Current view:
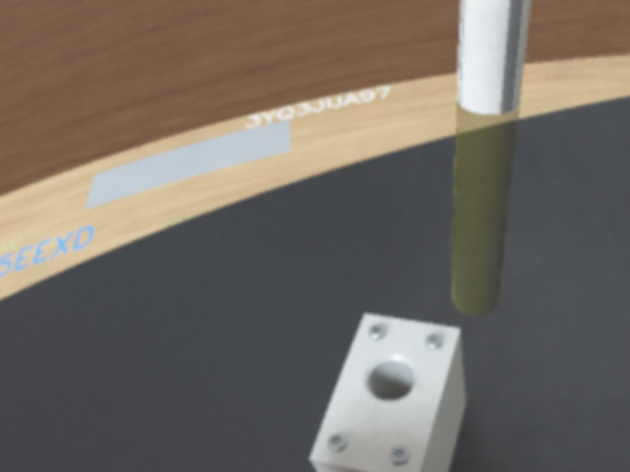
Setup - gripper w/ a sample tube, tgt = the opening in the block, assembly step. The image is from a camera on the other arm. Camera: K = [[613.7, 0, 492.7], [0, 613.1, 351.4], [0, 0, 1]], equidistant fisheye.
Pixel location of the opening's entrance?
(391, 378)

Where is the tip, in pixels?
(474, 299)

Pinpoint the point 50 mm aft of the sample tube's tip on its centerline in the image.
(492, 55)

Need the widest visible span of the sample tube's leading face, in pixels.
43 px

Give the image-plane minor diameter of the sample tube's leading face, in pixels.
30 px

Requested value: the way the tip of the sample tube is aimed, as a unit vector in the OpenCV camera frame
[-0.07, 0.63, 0.77]

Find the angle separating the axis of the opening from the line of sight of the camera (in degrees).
33°

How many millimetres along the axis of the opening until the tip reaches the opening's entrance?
38 mm

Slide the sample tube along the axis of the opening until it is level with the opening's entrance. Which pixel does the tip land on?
(478, 398)

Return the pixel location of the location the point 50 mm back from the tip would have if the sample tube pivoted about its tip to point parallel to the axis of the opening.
(466, 68)

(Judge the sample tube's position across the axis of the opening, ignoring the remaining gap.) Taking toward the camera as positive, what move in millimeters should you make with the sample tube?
-10 mm

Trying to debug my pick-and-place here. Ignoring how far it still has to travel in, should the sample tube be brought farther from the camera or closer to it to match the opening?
Farther

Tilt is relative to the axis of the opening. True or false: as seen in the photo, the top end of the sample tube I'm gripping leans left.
False

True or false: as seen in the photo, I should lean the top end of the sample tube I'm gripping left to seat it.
True

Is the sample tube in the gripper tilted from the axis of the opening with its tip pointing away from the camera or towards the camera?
Towards

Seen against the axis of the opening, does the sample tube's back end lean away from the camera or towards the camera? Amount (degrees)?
Away, 4°
